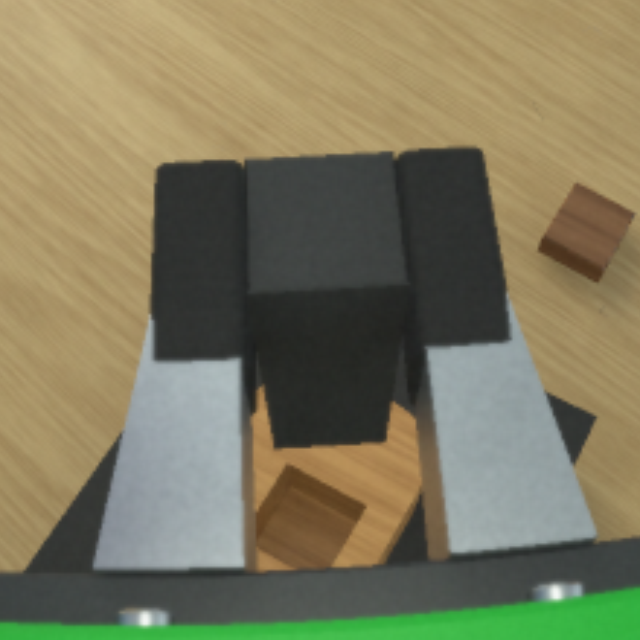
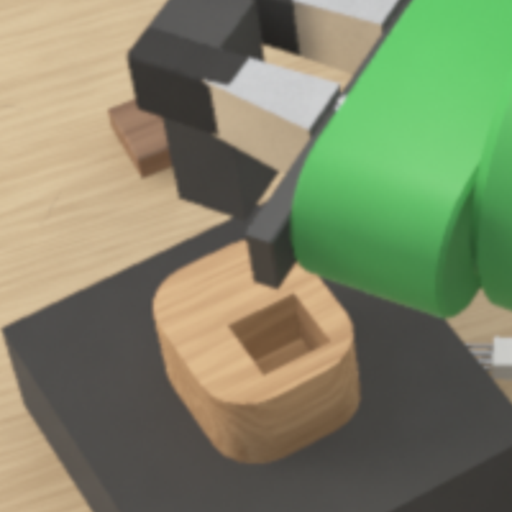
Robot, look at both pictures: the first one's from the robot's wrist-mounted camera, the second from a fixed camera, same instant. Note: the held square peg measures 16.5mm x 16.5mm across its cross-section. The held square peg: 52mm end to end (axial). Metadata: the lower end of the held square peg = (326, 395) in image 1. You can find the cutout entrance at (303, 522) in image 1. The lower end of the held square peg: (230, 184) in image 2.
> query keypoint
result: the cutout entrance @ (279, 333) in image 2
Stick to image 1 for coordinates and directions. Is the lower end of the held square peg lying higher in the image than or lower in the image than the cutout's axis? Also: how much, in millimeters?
higher, 10.0 mm
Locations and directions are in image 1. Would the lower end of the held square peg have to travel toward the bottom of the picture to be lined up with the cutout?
yes
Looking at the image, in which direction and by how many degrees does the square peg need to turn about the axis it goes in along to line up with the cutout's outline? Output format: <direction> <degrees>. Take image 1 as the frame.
clockwise 33
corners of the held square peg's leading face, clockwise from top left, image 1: (270, 349), (376, 343), (385, 443), (274, 449)
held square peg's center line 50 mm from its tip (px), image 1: (323, 228)
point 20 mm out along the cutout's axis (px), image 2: (269, 277)
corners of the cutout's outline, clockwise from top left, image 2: (227, 325), (294, 292), (331, 341), (263, 375)
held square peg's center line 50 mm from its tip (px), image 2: (201, 21)
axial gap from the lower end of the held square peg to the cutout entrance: 41.6 mm
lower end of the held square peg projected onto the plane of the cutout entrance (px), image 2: (252, 304)
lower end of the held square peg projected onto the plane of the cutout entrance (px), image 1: (328, 472)
